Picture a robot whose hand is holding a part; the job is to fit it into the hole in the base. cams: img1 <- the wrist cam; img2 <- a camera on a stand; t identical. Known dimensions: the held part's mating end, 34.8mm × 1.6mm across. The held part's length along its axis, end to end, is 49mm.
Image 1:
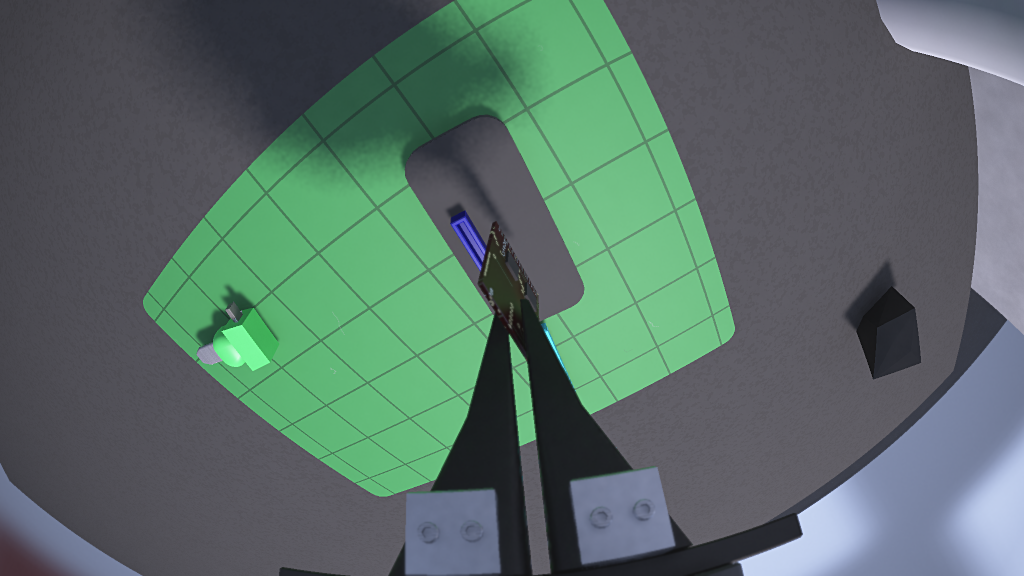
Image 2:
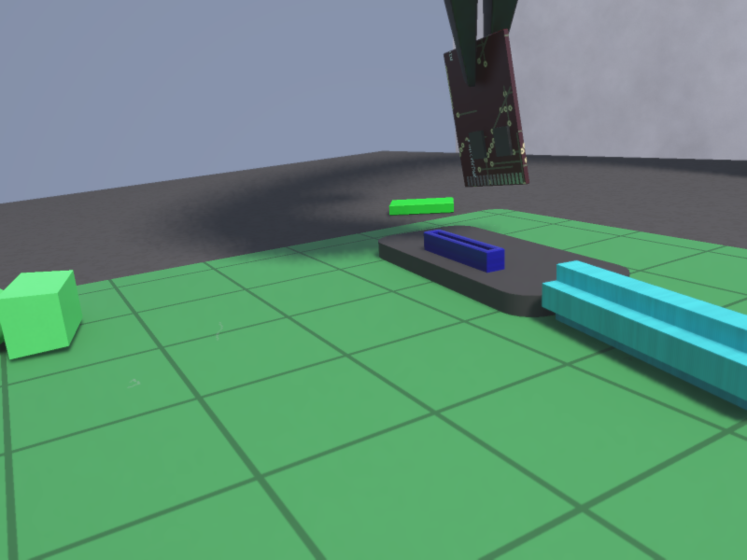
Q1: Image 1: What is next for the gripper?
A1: Tilt the part's tail end 7° right and 5° to the far side, pivoting on its leading end. Shift the part 1.40 cm left and 0.63 cm to the far side. Then guide it straight in.
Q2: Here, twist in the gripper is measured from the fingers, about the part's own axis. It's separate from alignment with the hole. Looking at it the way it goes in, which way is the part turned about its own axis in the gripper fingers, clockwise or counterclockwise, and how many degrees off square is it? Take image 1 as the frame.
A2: 23° counterclockwise
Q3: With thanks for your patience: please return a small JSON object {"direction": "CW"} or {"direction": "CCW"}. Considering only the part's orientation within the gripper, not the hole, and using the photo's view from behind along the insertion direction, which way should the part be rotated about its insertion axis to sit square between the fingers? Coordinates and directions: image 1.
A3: {"direction": "CW"}
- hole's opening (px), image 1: (481, 258)
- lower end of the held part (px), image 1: (516, 260)
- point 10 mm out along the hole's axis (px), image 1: (481, 270)
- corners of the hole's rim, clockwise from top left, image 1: (456, 225), (463, 222), (503, 288), (497, 291)
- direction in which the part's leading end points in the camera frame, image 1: [0.04, -0.48, 0.88]
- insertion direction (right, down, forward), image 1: [-0.09, -0.54, 0.84]
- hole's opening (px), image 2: (461, 239)
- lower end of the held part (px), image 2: (495, 185)
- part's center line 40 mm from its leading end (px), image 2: (477, 68)
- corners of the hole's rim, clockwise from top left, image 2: (430, 231), (437, 230), (496, 248), (488, 249)
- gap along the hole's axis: 1.68 cm
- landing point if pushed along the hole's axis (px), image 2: (495, 232)
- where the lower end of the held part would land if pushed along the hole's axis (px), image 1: (512, 240)
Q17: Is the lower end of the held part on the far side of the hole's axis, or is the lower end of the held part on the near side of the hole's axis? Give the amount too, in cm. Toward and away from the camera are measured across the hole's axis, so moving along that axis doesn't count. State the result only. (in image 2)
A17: far side, 0.94 cm
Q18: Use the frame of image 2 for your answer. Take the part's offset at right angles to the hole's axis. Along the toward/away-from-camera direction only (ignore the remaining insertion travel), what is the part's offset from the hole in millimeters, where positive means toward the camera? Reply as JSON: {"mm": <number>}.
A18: {"mm": -9.4}
